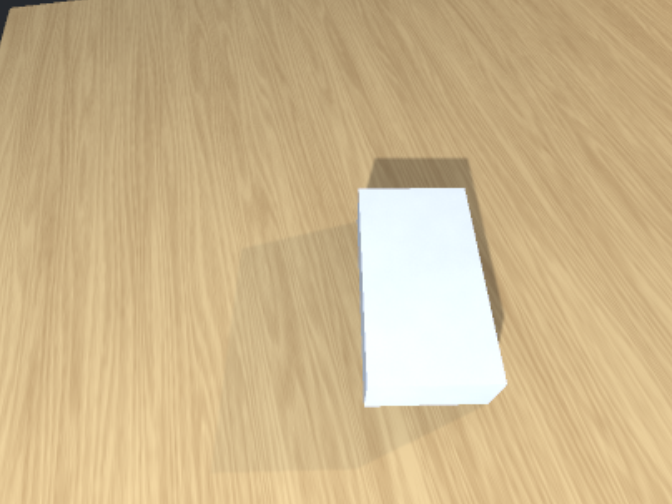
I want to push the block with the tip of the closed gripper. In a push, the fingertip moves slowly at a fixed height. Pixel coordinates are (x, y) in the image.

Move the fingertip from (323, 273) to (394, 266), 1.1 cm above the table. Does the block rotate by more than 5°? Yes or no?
Yes
